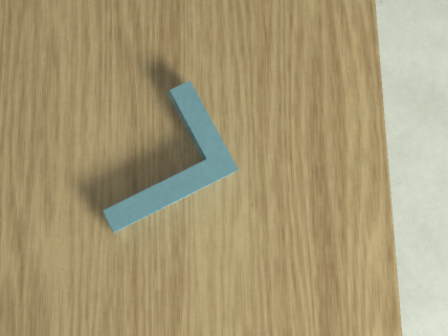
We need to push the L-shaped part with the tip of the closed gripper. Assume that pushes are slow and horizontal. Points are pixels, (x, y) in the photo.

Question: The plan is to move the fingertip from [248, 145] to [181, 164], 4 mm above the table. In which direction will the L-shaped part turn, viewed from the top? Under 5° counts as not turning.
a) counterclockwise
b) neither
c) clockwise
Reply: b
